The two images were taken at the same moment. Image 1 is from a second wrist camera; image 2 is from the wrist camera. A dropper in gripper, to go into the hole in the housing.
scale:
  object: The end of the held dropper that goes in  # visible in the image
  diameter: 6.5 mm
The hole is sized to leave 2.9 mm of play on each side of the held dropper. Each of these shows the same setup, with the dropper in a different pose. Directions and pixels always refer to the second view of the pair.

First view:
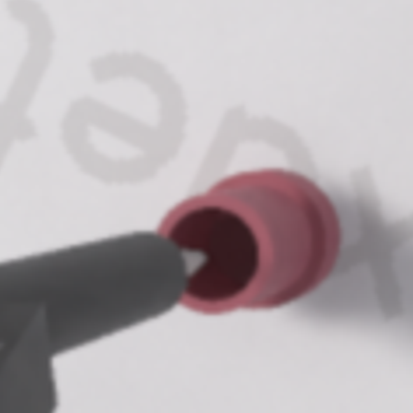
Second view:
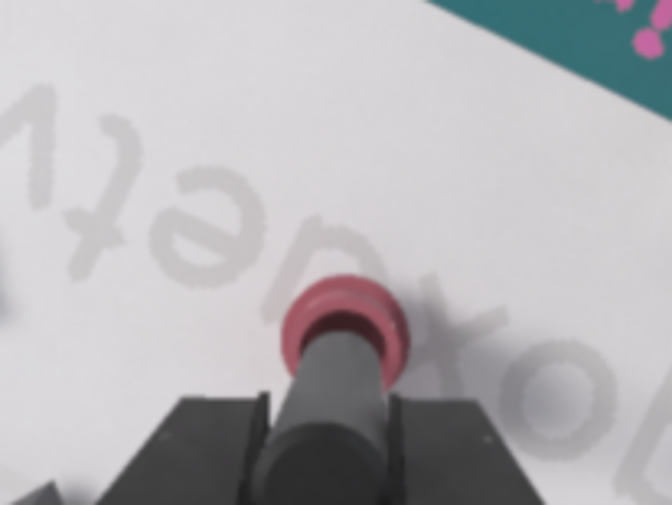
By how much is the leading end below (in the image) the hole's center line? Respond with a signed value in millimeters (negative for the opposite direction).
0.0

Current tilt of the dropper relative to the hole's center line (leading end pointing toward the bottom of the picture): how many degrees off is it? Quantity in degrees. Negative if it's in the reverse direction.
0

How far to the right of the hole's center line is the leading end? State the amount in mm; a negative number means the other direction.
0.0

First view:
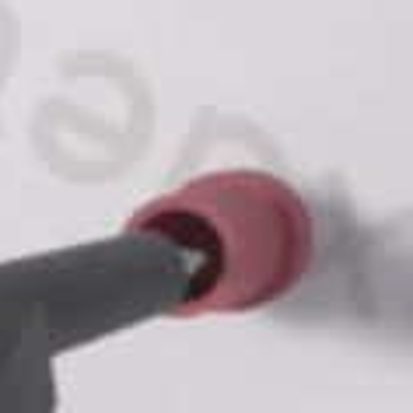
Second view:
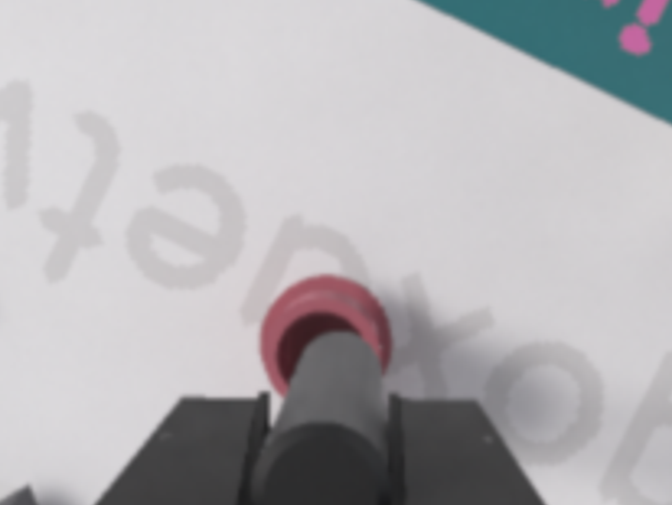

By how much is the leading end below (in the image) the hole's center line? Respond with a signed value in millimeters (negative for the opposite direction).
0.1

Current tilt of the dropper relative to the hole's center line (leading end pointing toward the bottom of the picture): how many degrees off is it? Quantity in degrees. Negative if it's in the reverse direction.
0

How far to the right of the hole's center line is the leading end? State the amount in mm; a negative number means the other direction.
2.8

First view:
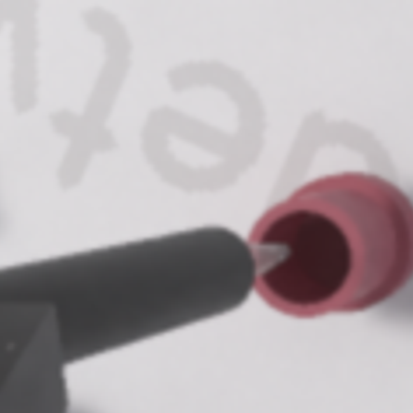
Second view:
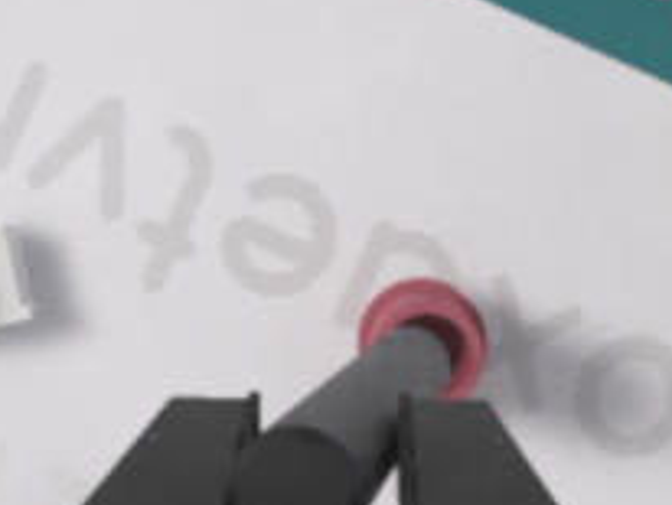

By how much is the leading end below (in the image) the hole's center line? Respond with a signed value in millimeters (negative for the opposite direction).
-1.5

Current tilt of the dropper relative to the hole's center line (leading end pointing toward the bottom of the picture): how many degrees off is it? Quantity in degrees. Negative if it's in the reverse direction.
-1

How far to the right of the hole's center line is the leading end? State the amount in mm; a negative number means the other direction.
-0.8

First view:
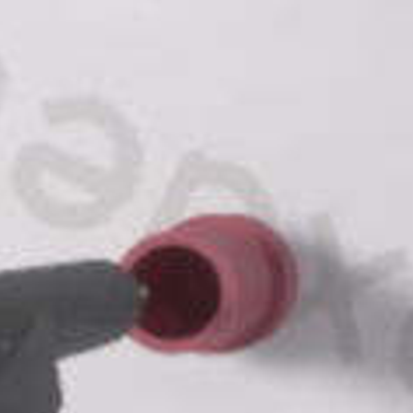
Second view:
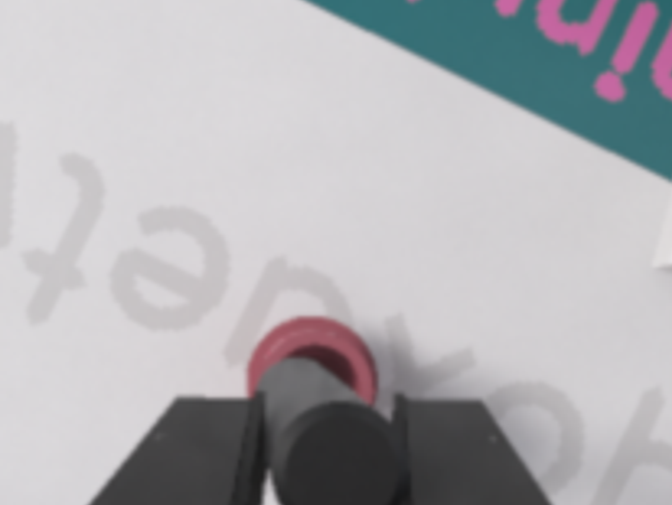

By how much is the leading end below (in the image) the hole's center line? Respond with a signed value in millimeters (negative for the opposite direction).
-0.1

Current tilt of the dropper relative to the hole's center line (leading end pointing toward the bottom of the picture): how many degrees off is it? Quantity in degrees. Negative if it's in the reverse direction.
0

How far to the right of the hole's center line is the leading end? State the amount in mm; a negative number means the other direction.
-3.5
